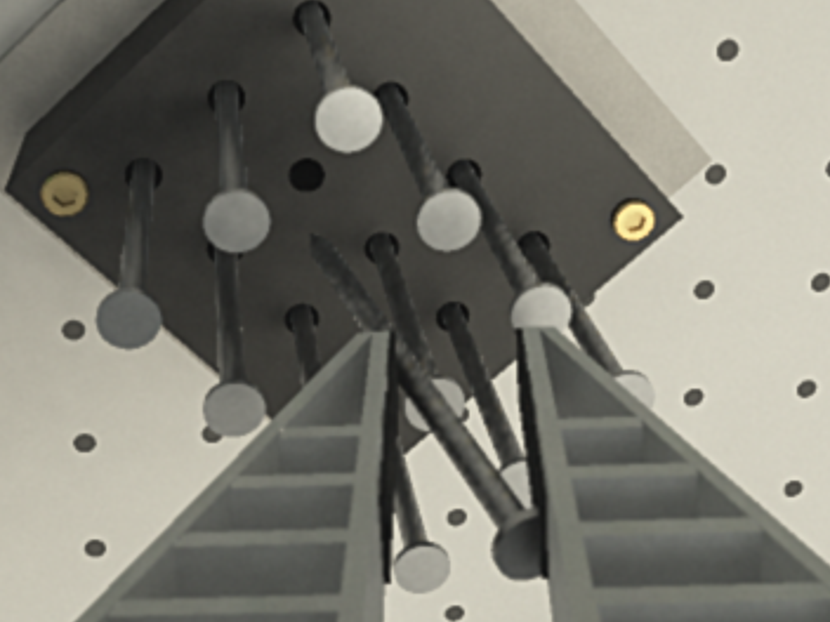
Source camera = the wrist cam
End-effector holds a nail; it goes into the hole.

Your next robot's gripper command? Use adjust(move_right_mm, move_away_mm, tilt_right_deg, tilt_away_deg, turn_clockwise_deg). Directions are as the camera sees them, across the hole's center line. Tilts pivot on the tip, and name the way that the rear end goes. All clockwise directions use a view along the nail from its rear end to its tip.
adjust(1.1, -2.8, -11, -4, 0)
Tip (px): (311, 234)
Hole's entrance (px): (306, 175)
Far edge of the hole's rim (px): (310, 192)
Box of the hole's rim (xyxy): [288, 158, 325, 192]
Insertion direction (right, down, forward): [-0.14, -0.36, 0.92]
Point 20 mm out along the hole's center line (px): (320, 235)
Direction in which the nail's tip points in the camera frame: [-0.33, -0.37, 0.87]
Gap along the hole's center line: 1.3 cm
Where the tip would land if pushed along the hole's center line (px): (302, 196)
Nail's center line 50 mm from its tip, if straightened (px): (360, 460)
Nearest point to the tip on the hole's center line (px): (315, 212)
